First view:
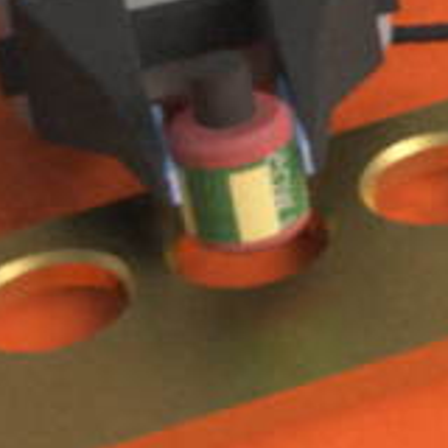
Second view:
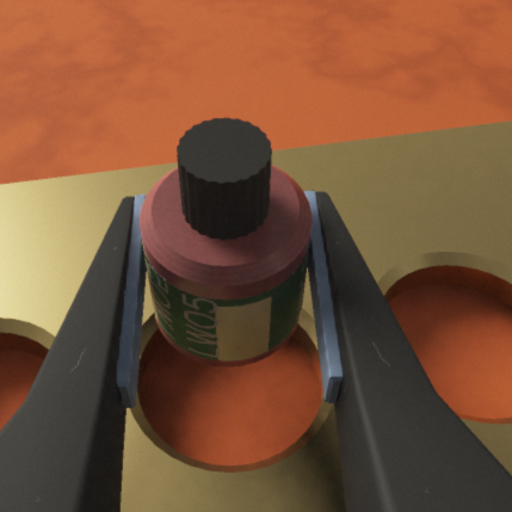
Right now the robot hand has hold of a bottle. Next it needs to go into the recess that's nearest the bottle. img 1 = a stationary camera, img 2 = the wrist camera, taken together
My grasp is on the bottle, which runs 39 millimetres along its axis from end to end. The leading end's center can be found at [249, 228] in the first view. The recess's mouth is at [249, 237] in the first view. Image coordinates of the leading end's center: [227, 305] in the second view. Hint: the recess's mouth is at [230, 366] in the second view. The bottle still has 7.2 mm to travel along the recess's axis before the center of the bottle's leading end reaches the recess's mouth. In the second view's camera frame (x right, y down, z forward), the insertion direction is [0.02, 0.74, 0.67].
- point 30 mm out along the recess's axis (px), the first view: [225, 118]
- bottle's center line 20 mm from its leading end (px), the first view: [232, 145]
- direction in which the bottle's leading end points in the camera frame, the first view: [0.19, 0.93, 0.32]
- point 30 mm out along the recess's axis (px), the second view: [227, 256]
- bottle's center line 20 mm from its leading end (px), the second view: [226, 236]
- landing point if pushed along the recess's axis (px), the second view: [228, 328]
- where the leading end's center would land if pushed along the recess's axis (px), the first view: [255, 256]
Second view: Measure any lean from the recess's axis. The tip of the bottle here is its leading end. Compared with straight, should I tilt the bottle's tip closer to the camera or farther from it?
Closer to the camera.
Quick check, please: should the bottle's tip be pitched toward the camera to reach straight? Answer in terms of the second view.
Yes
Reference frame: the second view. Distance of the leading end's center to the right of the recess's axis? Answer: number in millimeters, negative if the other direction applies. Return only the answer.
-0.1
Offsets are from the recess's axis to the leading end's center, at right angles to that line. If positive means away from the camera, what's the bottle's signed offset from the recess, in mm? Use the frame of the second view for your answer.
+8.1 mm
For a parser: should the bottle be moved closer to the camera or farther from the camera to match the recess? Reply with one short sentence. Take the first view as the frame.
It should be moved farther from the camera.
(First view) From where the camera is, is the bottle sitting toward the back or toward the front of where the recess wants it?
front
